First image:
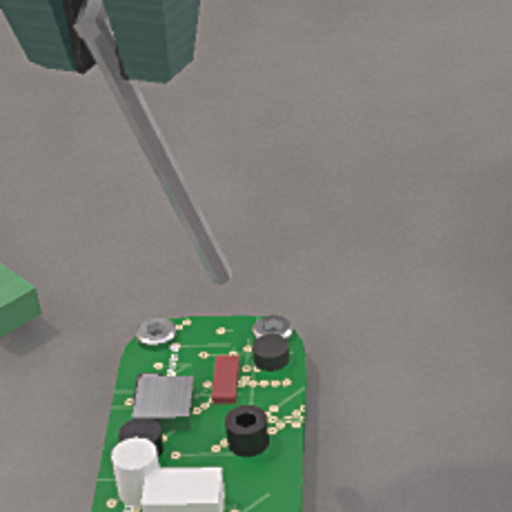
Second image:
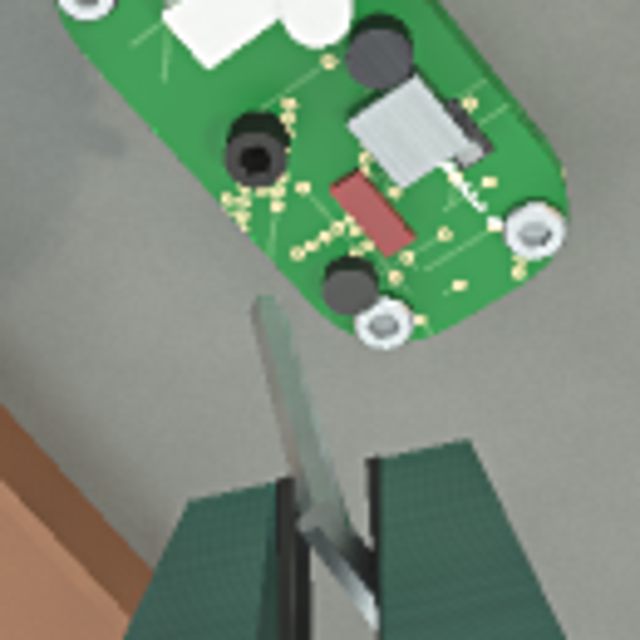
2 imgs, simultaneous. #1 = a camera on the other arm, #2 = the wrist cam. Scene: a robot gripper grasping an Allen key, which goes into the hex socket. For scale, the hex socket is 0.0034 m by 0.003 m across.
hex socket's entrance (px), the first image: (246, 419)
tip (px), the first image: (222, 278)
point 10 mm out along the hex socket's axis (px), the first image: (240, 369)
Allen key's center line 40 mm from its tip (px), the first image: (102, 44)
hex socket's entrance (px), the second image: (255, 160)
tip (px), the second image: (266, 308)
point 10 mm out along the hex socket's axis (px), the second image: (247, 211)
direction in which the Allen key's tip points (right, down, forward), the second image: [-0.09, -0.39, 0.92]
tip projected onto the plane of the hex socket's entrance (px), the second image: (283, 172)
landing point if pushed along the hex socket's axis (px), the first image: (237, 407)
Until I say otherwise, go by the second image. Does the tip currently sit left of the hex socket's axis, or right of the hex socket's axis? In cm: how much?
right, 0.29 cm
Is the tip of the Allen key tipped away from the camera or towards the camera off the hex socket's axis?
away
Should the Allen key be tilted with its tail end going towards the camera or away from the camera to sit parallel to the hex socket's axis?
away
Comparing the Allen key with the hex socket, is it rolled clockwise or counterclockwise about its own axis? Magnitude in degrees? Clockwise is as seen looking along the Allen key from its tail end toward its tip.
Hard to tell from this view: probably between 18° clockwise and 13° counterclockwise. I'd look again from closer, or from another side.
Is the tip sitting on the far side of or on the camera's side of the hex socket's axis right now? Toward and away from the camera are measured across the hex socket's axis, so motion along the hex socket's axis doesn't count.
far side
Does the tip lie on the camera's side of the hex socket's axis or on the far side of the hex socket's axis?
far side
